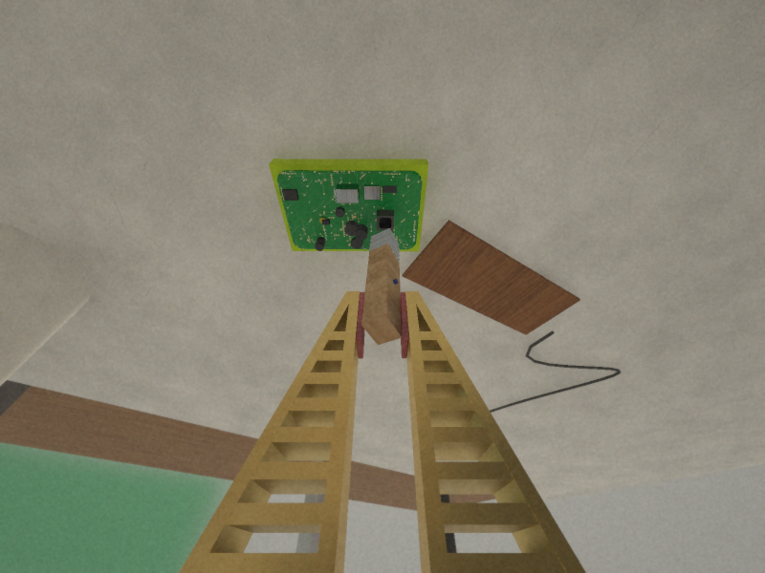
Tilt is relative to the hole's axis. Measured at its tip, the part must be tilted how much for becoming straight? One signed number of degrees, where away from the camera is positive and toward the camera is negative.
-3°
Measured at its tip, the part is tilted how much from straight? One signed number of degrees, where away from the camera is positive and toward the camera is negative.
+3°
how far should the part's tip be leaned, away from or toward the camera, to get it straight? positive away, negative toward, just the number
-3°
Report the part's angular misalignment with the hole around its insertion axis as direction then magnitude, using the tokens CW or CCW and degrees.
CCW 28
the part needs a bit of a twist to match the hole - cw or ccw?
cw
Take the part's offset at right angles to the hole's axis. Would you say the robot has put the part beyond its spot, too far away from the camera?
Yes
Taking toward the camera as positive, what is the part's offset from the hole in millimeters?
-2.5 mm
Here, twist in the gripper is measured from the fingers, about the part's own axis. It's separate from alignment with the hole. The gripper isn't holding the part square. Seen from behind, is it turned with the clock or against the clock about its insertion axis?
It's turned against the clock.
